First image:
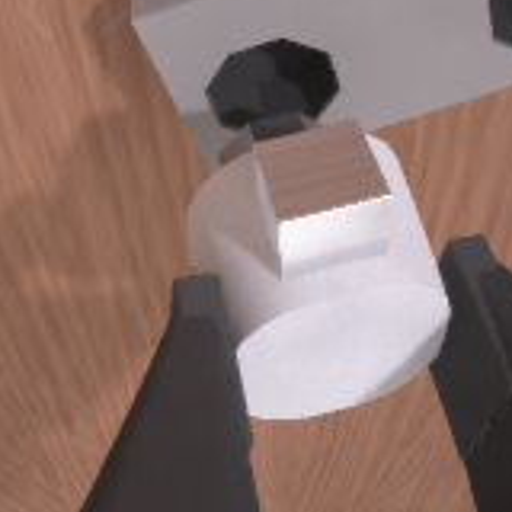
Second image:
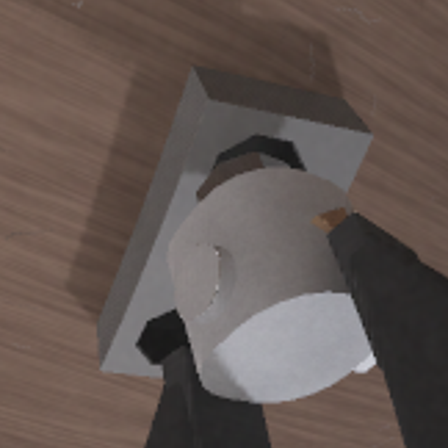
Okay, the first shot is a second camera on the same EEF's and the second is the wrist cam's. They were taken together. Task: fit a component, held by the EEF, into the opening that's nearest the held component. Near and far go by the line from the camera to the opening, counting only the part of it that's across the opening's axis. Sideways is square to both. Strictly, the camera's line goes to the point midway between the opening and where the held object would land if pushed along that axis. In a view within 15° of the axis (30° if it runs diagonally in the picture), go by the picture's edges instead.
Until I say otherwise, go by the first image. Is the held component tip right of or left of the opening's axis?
Left
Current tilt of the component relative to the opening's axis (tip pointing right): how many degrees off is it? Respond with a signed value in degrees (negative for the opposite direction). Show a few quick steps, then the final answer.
Tip at (275, 157)
30 mm back along its center line: (321, 295)
If it were straight, that would be at (295, 308)
The difference has a component of 26.9 px right
At about 6.68 px/mm, that's 26.9 / 6.68 = 4.0 mm
Its back end leans asin(4.0 / 30) = 8° that way, so its tip points left
Answer: -8
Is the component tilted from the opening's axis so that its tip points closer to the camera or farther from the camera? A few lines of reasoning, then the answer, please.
If it were straight, the component would be seen about 51° from end-on
It's seen about 47° from end-on
Its back end leans 51 - 47 = 4° closer to the camera, so its tip points farther from the camera
Answer: Farther
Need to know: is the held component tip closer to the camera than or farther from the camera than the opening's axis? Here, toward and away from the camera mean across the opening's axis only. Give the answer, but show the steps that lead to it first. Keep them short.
The first image: tip at (275, 157), opening at (273, 91)
The second image: tip at (244, 189), opening at (256, 181)
Let g be the gap along the axis, d the offset away from the first image's camera, and s the offset to the right in the first image
s ≈ -1.6 mm
In the first image it looks 11.2 mm out along the axis: 0.72 g + 0.69 d + 0.01 s = 11.2
In the second image it looks 0.5 mm out along the axis: 0.61 g - 0.62 d + 0.5 s = 0.5
Solving: g = 9.1 mm, d = 6.8 mm
Answer: Farther
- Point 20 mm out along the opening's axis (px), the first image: (288, 181)
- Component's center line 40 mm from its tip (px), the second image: (295, 347)
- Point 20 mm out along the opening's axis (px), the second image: (281, 235)
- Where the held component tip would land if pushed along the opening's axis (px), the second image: (234, 166)
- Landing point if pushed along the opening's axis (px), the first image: (269, 118)
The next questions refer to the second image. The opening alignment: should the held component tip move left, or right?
Right
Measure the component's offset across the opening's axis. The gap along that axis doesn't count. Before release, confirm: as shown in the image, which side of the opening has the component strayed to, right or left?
Left
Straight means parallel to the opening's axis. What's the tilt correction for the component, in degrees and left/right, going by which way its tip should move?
3° left
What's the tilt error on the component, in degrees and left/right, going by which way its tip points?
3° right
